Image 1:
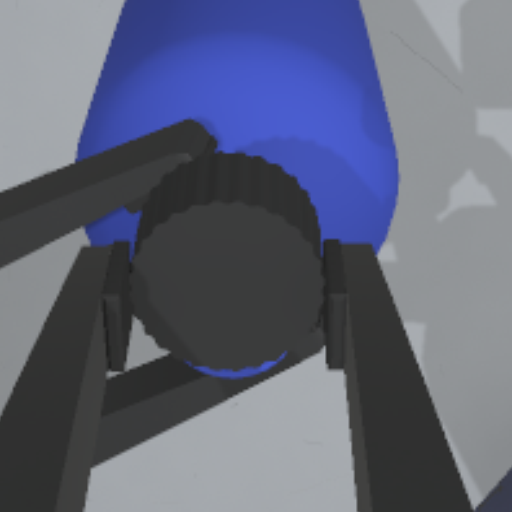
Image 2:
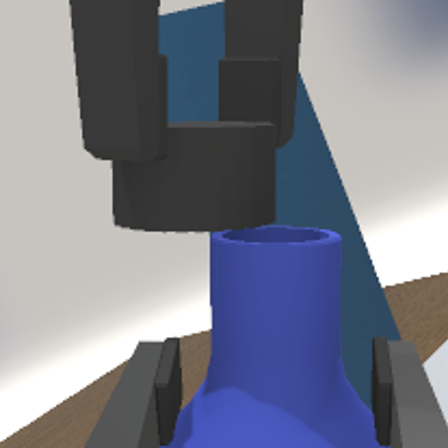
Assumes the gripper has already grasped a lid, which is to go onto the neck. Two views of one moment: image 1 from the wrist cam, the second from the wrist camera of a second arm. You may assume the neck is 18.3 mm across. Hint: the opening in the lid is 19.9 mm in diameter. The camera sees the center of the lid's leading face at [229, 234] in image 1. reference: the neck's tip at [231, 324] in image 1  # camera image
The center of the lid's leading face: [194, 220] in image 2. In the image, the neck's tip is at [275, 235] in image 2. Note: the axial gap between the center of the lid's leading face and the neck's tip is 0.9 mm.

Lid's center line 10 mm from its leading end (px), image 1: [227, 272]
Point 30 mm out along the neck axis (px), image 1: [226, 461]
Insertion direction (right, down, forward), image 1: [0.01, -0.50, 0.87]
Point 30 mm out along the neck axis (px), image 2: [276, 17]
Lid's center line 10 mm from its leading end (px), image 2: [194, 152]
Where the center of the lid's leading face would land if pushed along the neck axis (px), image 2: [194, 227]
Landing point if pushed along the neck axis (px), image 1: [229, 231]
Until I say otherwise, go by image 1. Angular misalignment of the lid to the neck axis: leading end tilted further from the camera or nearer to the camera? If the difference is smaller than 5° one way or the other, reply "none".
none
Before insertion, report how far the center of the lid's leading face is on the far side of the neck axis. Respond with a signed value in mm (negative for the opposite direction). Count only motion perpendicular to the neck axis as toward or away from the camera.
-14
